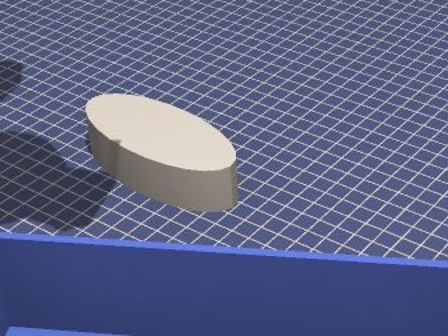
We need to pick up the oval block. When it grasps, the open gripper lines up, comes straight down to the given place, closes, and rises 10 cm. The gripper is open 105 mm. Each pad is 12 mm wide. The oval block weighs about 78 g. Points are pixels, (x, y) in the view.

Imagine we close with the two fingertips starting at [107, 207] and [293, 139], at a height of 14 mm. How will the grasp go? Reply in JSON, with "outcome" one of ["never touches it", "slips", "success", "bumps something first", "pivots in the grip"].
{"outcome": "success"}
